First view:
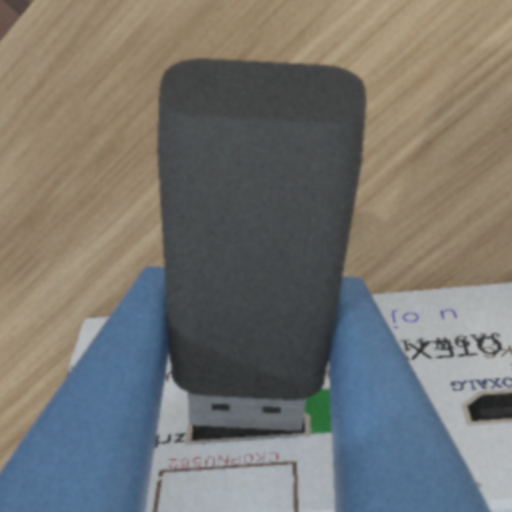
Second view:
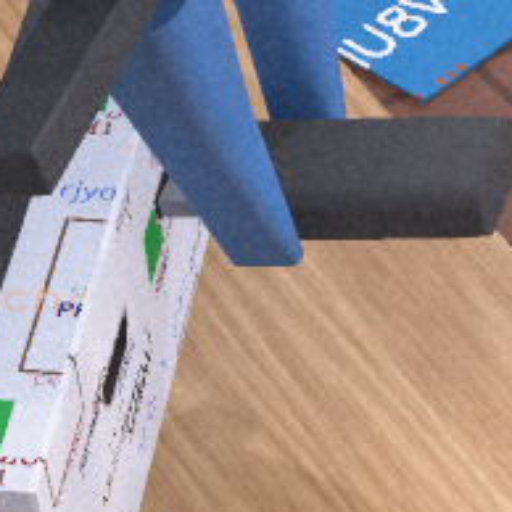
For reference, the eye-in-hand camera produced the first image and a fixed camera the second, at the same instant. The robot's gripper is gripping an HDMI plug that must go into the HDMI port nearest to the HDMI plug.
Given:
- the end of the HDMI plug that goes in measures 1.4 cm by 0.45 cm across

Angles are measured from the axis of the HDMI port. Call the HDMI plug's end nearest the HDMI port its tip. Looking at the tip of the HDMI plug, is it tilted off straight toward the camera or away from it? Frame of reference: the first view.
Away
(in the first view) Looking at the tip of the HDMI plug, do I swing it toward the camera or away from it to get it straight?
Toward
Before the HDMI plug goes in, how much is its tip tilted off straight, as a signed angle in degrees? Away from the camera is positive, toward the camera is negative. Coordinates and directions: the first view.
+14.0°
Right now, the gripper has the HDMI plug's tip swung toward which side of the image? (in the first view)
Left
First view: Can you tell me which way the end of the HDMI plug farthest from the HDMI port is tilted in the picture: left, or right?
Right
